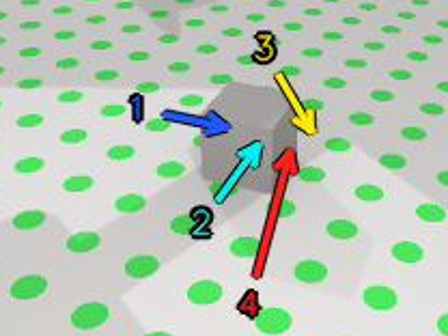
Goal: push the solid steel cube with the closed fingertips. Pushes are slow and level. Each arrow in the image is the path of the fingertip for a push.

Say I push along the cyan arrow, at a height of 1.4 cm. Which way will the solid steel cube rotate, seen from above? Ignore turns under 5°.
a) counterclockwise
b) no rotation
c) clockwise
a
